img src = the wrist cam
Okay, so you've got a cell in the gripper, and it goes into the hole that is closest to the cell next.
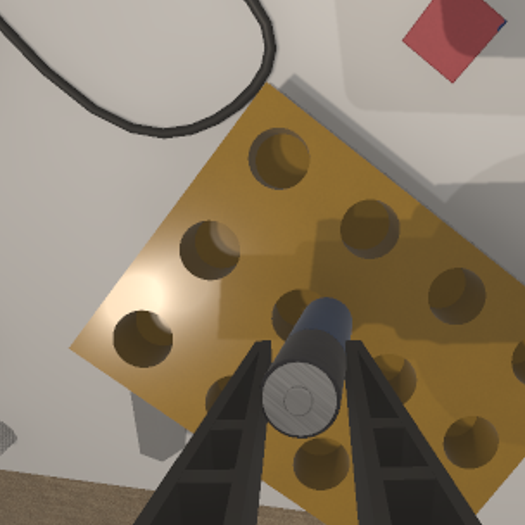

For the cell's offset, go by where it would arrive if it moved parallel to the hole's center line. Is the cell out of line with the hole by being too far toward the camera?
No

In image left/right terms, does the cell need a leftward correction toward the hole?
Yes

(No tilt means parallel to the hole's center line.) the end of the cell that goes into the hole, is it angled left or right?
right

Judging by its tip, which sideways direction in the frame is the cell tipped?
Right

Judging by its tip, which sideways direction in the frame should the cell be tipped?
Left

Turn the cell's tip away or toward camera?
toward

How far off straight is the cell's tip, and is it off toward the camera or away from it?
3°, away from the camera
